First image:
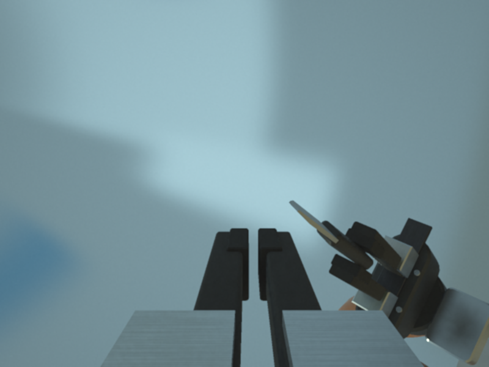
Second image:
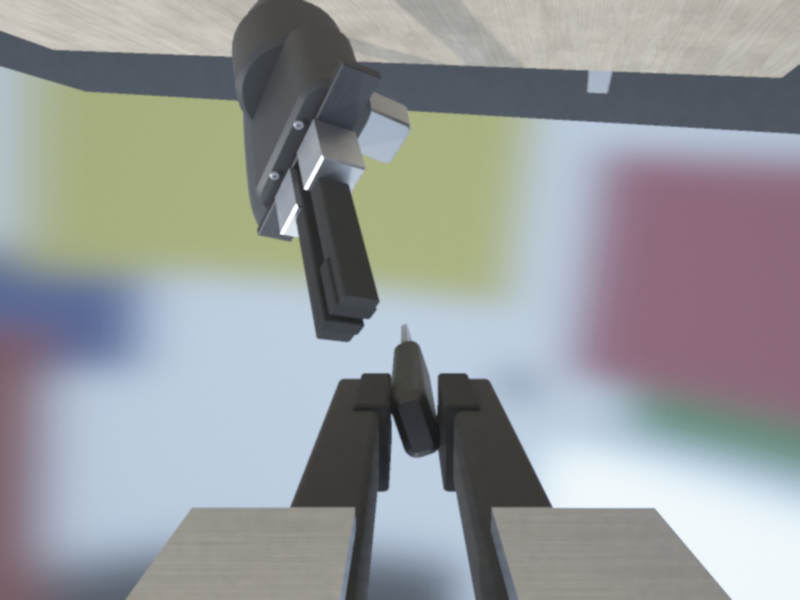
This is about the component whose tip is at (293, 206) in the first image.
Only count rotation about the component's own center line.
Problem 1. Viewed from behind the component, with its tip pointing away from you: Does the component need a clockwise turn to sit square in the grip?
Yes
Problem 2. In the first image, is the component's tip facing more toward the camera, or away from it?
Toward
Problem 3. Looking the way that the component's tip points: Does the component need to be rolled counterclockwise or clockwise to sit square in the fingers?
Clockwise
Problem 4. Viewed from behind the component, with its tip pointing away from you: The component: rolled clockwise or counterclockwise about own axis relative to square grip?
Counterclockwise
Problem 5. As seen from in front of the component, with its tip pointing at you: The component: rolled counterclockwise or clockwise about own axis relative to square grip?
Clockwise
